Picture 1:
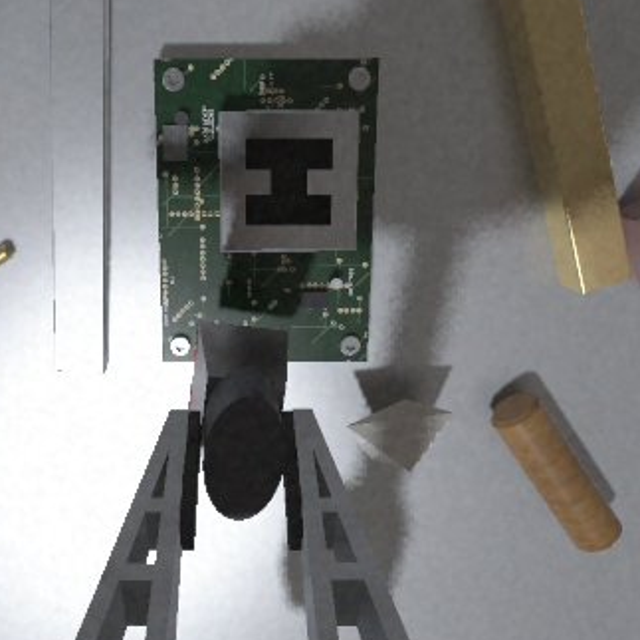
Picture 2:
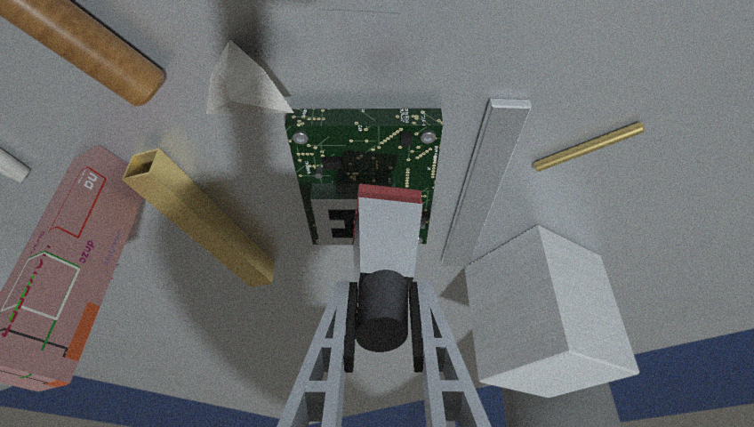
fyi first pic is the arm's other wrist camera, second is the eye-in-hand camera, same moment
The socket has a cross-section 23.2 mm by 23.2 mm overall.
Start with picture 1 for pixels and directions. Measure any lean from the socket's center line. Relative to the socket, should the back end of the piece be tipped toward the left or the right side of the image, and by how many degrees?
Toward the left side, 2 degrees
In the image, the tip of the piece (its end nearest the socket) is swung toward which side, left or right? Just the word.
left
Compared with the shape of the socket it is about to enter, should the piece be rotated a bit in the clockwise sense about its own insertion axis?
No
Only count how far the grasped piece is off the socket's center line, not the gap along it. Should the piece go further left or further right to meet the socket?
right
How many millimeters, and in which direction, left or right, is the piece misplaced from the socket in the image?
14 mm, left
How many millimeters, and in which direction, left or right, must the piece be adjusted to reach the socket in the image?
14 mm, right
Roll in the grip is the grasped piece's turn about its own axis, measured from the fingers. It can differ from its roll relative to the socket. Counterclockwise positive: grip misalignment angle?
-7°
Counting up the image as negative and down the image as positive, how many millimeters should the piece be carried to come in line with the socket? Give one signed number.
-44 mm
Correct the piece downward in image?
No
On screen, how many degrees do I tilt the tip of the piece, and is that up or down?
2°, down
